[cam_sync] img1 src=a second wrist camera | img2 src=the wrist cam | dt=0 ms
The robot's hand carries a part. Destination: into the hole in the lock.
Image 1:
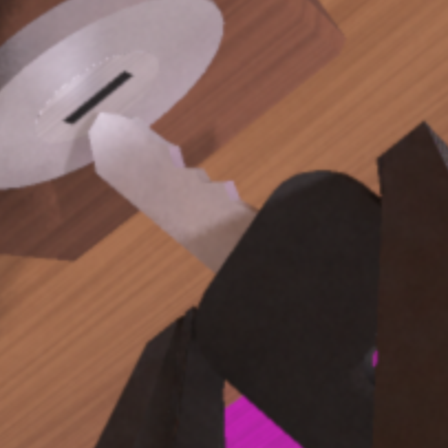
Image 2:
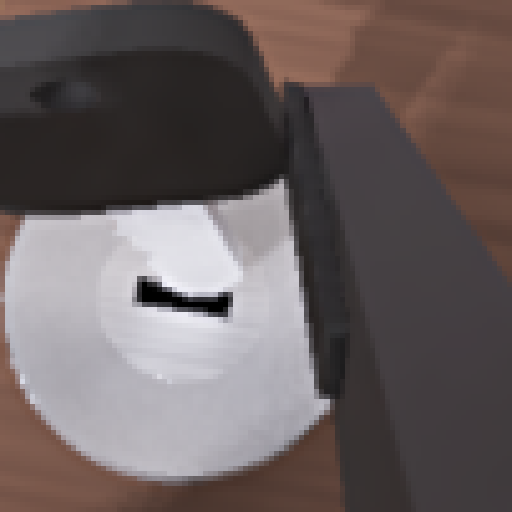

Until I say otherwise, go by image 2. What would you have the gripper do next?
Tilt the part's tail end 16° right, pivoting on its tip. Roll it 10° clockwise, as seen from its tail end. Shift the part 1.5 mm left and 1.1 mm to the near side. Then guide it straight in.
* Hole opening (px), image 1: x=97, y=97
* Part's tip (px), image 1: x=100, y=122
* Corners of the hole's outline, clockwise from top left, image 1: x=61, y=120, x=124, y=69, x=134, y=74, x=72, y=124
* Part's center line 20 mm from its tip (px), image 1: x=253, y=250
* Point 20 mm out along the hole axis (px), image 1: x=211, y=267
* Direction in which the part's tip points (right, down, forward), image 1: [-0.75, -0.62, 0.23]
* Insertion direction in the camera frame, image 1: [-0.56, -0.81, 0.17]
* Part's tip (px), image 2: x=204, y=281
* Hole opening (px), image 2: x=183, y=298
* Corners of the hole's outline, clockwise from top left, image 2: x=137, y=275, x=234, y=292, x=229, y=320, x=132, y=304
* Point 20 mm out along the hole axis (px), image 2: x=194, y=206
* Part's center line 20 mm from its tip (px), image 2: x=138, y=181
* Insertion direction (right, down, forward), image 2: [0.00, 0.39, 0.92]
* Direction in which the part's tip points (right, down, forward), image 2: [0.27, 0.40, 0.87]
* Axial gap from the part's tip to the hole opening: 1.6 mm
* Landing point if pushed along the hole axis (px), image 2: x=203, y=288
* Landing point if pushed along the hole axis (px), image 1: x=91, y=109
